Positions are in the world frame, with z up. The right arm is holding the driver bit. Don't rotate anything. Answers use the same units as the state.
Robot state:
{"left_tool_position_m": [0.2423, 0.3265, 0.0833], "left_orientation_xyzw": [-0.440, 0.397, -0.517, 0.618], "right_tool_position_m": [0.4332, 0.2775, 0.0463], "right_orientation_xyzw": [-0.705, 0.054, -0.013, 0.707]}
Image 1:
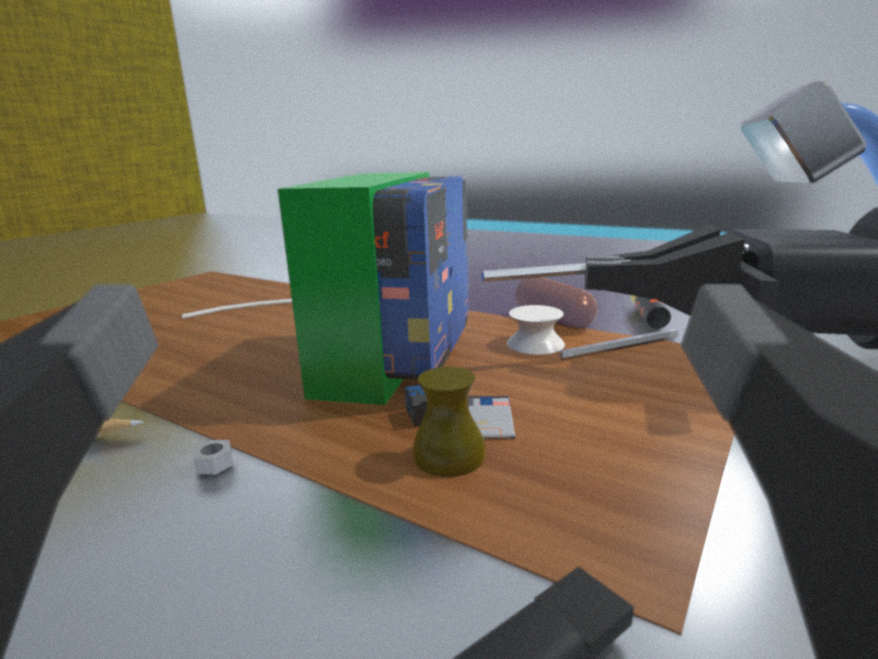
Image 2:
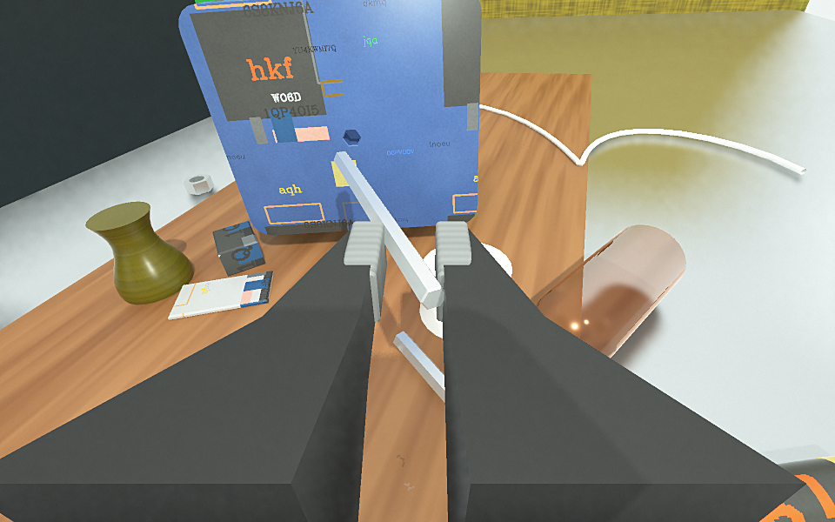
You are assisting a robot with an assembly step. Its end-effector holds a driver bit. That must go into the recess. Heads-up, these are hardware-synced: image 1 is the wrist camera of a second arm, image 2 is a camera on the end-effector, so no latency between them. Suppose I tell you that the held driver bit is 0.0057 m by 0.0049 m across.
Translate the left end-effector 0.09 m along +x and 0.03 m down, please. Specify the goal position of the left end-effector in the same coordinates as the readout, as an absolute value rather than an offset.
[0.3323, 0.3265, 0.0533]
